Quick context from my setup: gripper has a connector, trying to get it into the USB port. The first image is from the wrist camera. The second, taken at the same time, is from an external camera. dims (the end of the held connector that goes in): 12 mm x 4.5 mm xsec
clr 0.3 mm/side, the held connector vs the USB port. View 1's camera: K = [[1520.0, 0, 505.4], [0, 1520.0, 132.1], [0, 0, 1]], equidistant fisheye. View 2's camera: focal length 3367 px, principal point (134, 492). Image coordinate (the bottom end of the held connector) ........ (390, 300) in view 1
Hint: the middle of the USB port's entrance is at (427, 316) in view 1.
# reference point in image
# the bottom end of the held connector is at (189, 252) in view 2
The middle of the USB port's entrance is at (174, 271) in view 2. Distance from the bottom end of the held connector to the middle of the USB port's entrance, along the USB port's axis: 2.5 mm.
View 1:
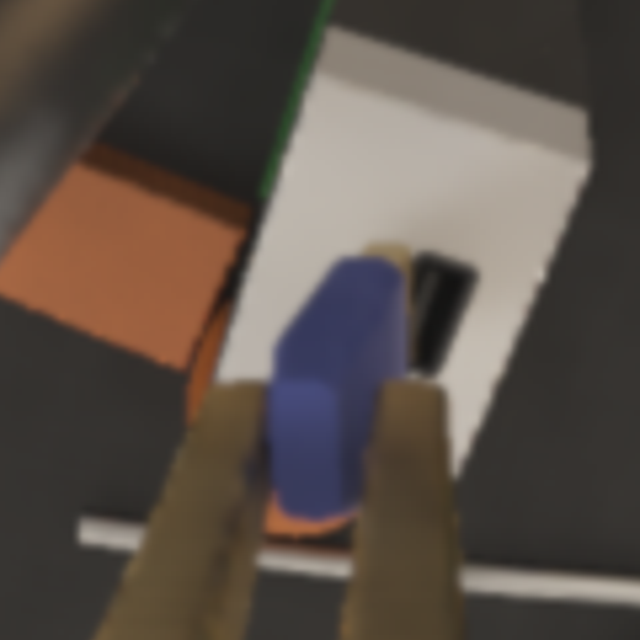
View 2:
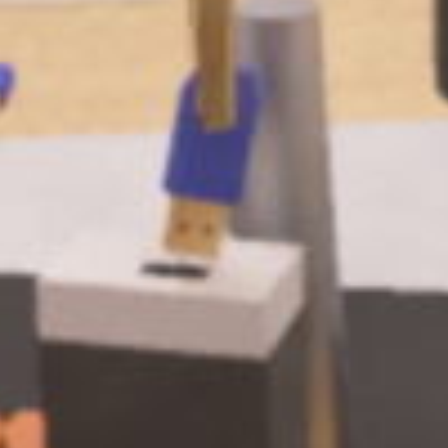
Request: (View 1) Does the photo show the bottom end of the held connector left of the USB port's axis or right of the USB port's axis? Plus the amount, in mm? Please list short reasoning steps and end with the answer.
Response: Tip at (390, 300), USB port at (427, 316)
Gap along the axis ≈ 2.5 mm
Pushed straight in, it lands at (391, 288)
Its miss has a component of 38.2 px left
Scale that way ≈ 9.79 px/mm
Offset = 38.2 / 9.79 = 3.9 mm
Final answer: 3.9 mm left
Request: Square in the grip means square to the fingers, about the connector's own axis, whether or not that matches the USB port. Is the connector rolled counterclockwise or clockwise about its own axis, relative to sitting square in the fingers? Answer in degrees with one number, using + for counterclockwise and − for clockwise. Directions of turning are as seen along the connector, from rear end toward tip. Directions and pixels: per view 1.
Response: -1
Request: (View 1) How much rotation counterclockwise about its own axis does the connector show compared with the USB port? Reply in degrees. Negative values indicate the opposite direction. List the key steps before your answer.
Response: Across its tip, its midline runs from (368, 300) to (412, 301)
Matched to the USB port, that would run from (369, 292) to (411, 308)
So it's rolled about 21° counterclockwise
Final answer: 21
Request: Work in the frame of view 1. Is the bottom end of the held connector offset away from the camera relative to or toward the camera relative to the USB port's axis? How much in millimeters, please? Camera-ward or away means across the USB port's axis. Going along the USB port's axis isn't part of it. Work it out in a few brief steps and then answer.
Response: View 1: tip at (390, 300), USB port at (427, 316)
View 2: tip at (189, 252), USB port at (174, 271)
Let g be the gap along the axis, d the offset away from view 1's camera, and s the offset to the right in view 1
s ≈ -3.9 mm
In view 1 it looks -1.2 mm out along the axis: 0.52 g + 0.86 d + 0.02 s = -1.2
In view 2 it looks 3.7 mm out along the axis: 0.92 g + 0.04 d - 0.39 s = 3.7
Solving: g = 2.5 mm, d = -2.8 mm
Final answer: 2.8 mm toward
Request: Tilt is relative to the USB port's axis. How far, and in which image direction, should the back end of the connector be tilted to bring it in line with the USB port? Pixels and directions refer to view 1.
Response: 7° to the right
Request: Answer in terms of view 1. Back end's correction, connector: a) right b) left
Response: a
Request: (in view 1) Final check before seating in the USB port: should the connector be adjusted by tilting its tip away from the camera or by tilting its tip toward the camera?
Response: It should be adjusted by tilting its tip 12° toward the camera.
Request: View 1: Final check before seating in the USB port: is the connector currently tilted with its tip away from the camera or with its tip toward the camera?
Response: It is tilted with its tip 12° away from the camera.
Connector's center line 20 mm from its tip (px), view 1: (352, 367)
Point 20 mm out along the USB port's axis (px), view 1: (416, 428)
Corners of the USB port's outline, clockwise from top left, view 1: (423, 259), (470, 274), (430, 371), (385, 357)
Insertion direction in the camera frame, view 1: [0.00, -0.41, 0.91]
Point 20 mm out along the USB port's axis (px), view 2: (170, 179)
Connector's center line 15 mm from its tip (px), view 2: (203, 182)
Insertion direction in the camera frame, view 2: [0.04, 0.89, 0.45]
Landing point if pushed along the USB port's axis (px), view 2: (189, 263)
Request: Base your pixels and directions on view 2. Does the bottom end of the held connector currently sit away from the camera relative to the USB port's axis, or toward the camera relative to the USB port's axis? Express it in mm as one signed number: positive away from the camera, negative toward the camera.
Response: 3.6
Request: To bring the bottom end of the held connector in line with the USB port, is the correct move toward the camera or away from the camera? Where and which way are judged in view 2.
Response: Toward
